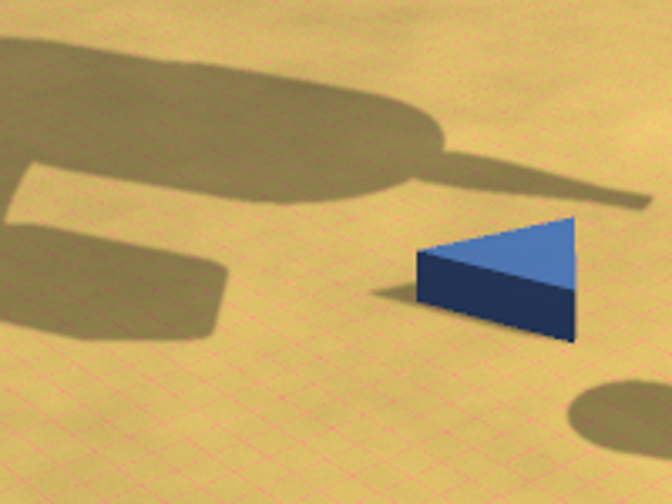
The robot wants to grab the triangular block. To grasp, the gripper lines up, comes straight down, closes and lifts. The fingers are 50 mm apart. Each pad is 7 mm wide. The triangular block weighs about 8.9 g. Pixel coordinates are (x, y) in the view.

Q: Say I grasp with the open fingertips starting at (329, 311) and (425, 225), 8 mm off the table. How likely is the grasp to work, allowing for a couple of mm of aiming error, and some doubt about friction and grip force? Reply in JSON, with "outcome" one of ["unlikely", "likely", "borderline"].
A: {"outcome": "unlikely"}
